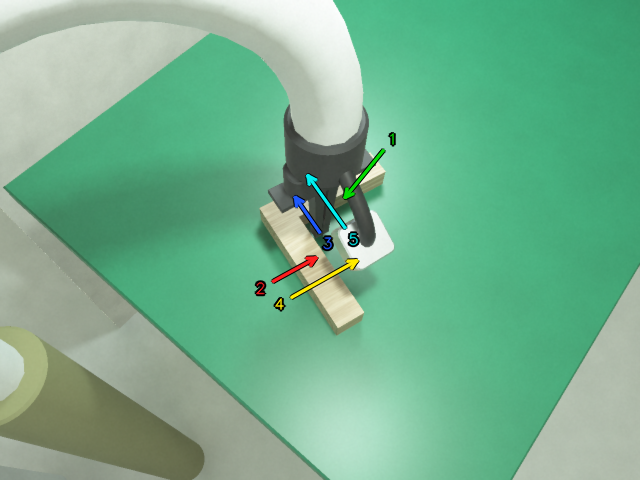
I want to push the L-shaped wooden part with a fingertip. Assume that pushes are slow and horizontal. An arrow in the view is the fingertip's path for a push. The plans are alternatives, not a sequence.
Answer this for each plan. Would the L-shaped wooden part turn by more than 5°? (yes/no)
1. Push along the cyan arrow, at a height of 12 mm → yes
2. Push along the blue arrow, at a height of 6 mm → no
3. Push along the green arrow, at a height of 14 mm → no
